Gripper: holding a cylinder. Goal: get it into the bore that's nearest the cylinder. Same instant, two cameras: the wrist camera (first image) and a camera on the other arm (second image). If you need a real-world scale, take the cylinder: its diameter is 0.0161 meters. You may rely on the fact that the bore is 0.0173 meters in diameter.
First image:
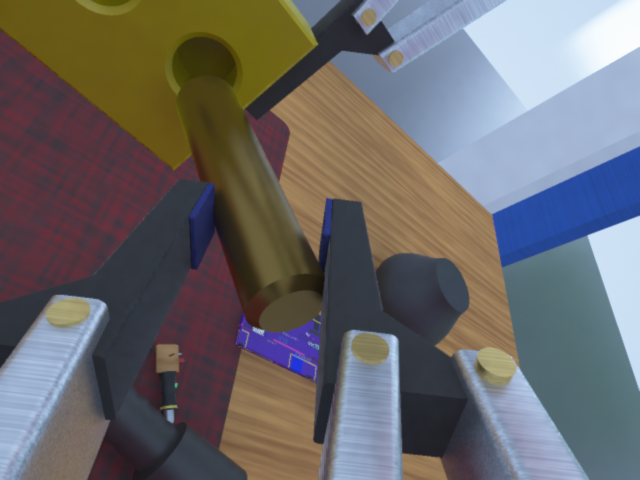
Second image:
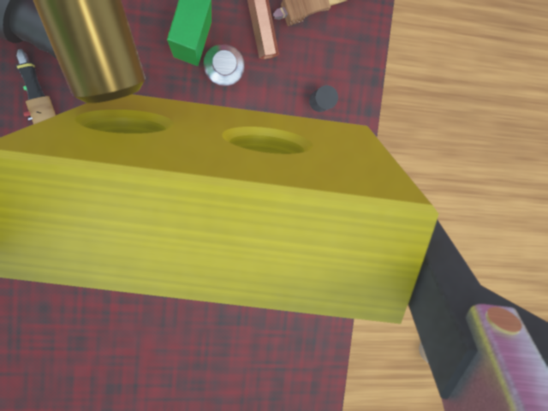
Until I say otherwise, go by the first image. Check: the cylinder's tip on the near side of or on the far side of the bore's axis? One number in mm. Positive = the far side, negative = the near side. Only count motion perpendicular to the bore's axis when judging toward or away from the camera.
6
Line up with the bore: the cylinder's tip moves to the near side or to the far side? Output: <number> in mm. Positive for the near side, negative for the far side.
6
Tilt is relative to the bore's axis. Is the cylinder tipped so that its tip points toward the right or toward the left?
Its tip points toward the left.
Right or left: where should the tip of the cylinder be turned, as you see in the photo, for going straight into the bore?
right
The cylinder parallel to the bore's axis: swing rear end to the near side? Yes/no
Yes
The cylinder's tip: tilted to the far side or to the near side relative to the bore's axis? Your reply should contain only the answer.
Near side
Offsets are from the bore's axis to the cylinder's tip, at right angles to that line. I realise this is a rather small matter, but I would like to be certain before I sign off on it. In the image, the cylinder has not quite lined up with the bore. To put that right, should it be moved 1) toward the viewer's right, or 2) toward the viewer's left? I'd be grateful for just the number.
2
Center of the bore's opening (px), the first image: (204, 72)
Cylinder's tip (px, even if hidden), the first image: (205, 99)
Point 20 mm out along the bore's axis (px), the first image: (199, 101)
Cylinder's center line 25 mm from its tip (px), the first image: (227, 154)
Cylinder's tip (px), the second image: (112, 95)
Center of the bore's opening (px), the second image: (126, 120)
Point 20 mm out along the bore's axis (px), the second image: (123, 22)
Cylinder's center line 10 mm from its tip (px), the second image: (96, 48)
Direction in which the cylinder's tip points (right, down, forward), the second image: [0.16, 0.86, 0.49]
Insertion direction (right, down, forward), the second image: [-0.13, 0.90, 0.42]
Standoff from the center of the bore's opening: 4 mm
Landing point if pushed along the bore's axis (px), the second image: (113, 114)
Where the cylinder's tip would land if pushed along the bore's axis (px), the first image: (206, 93)
